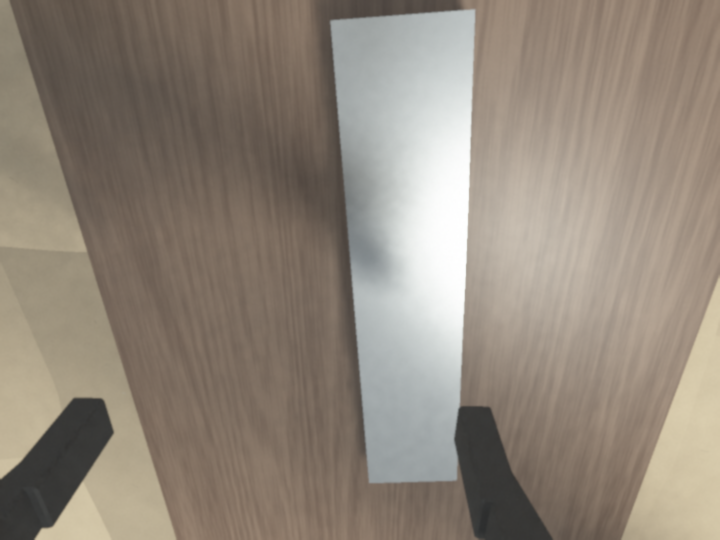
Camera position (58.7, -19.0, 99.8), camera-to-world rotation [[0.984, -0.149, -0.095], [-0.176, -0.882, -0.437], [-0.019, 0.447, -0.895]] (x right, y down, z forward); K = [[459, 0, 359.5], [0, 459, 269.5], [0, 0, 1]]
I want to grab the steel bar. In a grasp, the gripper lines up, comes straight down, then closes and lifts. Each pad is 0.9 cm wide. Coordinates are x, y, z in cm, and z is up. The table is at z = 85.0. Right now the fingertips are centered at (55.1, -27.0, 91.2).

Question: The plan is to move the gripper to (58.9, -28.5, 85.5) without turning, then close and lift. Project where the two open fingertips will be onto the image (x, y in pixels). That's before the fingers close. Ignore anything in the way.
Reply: (300, 321) and (535, 326)

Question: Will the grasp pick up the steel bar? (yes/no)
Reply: yes
